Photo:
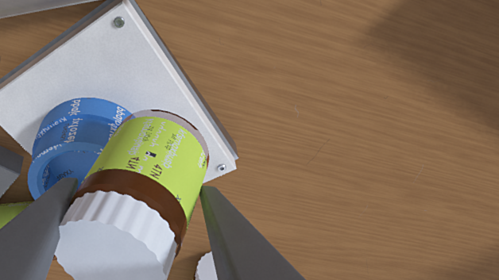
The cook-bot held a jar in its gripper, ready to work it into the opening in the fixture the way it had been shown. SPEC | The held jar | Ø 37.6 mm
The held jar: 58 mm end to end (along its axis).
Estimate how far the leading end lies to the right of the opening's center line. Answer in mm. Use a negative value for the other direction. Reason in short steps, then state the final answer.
Leading end at (161, 149), opening at (84, 188)
Gap along the axis ≈ 5.6 mm
Pushed straight in, it lands at (161, 140)
Its miss has a component of 71.1 px right
Scale that way ≈ 2.37 px/mm
Offset = 71.1 / 2.37 = 30.0 mm
Answer: 30.0
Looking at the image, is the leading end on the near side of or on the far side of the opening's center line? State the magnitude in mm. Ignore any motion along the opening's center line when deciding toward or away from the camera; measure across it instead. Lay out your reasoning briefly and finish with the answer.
Leading end at (161, 149), opening at (84, 188)
Gap along the axis ≈ 5.6 mm
Pushed straight in, it lands at (161, 140)
Its miss has a component of 55.5 px to the near side
Scale that way ≈ 1.81 px/mm
Offset = 55.5 / 1.81 = 30.7 mm
Answer: Near side, 30.7 mm
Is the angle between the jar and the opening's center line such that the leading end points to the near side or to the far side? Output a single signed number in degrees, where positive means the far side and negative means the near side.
-1
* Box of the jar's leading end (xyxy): [120, 111, 204, 182]
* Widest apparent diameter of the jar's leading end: 87 px
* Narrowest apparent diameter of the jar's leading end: 68 px
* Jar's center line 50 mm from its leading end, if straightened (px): (161, 251)
